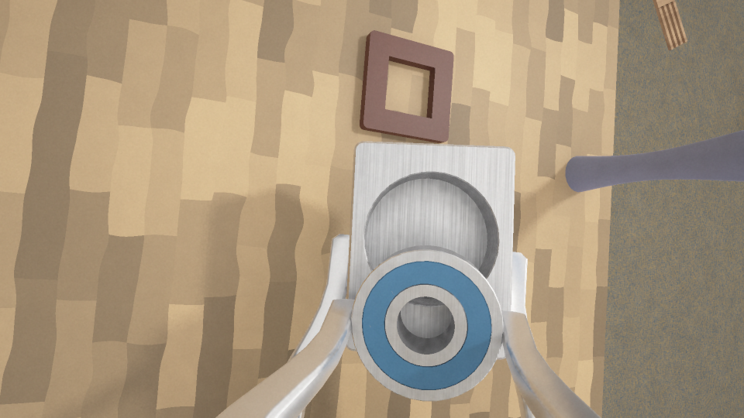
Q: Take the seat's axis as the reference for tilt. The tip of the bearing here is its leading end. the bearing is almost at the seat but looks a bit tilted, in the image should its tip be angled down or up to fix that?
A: its tip should be angled down.
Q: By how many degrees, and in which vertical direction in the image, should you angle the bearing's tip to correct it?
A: 2.8° down
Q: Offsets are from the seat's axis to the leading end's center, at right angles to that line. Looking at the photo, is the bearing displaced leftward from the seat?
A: Yes
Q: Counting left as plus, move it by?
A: -1.9 mm
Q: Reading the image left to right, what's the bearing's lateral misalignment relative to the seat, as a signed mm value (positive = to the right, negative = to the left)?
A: -1.9 mm
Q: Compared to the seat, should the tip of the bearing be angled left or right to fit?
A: Left.
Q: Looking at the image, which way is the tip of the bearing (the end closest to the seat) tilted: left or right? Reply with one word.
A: right
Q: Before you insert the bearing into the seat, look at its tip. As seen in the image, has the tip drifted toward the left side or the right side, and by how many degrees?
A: The right side, 5.3 degrees
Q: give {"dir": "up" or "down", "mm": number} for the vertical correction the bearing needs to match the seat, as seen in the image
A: {"dir": "up", "mm": 23.0}
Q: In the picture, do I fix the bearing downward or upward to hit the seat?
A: Fix it upward in the picture.
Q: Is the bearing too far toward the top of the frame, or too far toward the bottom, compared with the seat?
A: Too far toward the bottom
